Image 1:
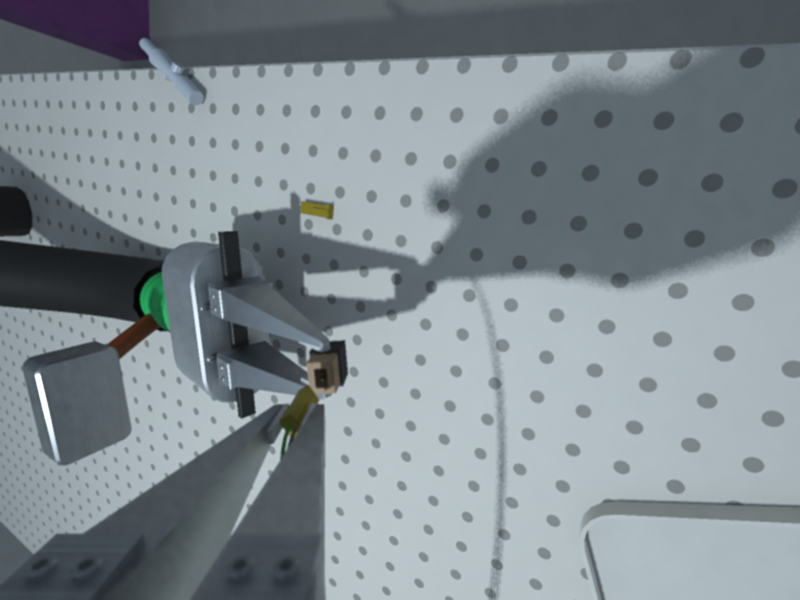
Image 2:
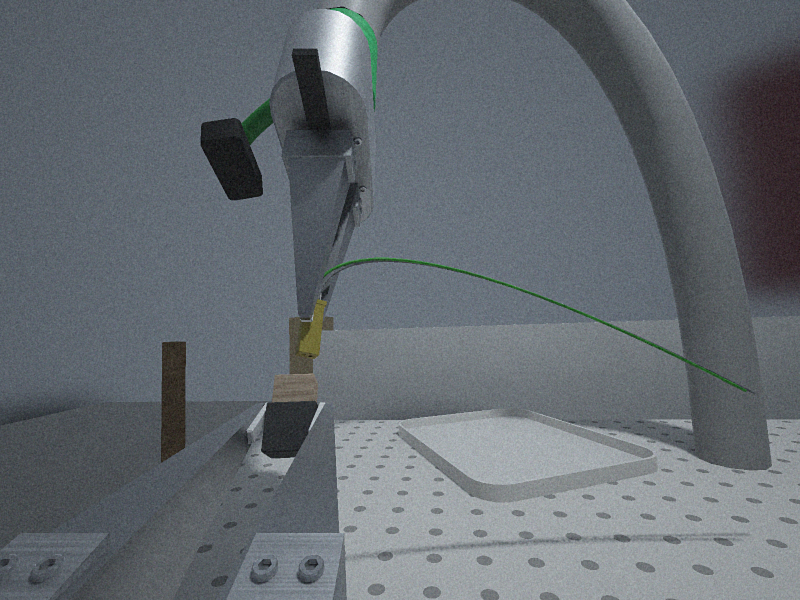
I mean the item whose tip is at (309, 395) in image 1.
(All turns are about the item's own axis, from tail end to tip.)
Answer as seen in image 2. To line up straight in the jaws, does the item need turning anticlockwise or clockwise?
anticlockwise
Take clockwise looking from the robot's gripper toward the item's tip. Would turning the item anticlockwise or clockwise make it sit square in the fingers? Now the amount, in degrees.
clockwise, 32°
